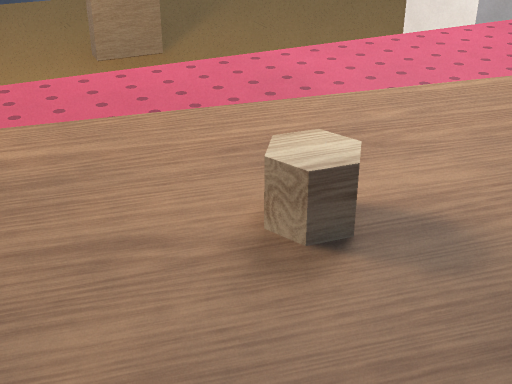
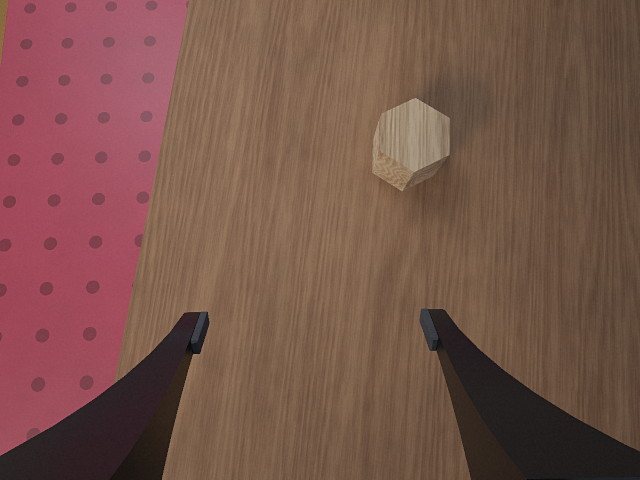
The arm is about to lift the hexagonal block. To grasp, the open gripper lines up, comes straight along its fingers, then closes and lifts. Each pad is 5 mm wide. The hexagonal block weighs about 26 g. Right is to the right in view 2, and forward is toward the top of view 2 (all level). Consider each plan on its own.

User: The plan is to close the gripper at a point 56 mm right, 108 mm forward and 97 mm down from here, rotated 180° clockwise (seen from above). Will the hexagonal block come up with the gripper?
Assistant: Yes

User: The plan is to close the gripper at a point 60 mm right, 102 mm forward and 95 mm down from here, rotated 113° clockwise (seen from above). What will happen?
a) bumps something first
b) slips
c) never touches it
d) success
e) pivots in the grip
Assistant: d

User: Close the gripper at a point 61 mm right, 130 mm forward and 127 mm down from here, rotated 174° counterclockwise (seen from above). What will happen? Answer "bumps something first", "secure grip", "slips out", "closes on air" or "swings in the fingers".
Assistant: bumps something first

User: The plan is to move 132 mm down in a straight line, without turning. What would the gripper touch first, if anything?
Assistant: The table

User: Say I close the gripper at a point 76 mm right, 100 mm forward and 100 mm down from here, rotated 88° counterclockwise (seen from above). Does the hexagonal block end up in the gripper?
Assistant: No.

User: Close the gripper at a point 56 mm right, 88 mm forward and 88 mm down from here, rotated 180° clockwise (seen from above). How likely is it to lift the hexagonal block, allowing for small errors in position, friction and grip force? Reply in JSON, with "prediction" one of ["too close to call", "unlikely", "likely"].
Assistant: {"prediction": "unlikely"}

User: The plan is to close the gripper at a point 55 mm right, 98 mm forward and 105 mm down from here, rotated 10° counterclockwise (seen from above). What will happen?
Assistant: It's held firmly, and lifts cleanly.

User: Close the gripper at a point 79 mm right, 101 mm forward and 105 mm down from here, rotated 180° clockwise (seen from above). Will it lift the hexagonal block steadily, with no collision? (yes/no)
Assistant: no

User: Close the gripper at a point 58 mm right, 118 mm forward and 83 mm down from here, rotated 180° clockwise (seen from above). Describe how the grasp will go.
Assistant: The fingers miss it, and close on air.

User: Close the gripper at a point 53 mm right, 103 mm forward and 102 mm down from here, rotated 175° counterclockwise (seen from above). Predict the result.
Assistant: It's held firmly, and lifts cleanly.

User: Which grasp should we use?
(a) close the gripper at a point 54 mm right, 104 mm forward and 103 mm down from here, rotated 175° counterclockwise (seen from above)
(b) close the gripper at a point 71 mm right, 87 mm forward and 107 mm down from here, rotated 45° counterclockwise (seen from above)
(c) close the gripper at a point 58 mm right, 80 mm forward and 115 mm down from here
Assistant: (a)

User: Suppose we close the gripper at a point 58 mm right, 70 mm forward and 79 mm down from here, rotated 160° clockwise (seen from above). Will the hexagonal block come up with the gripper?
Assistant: No.

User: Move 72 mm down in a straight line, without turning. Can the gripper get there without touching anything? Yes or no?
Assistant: Yes
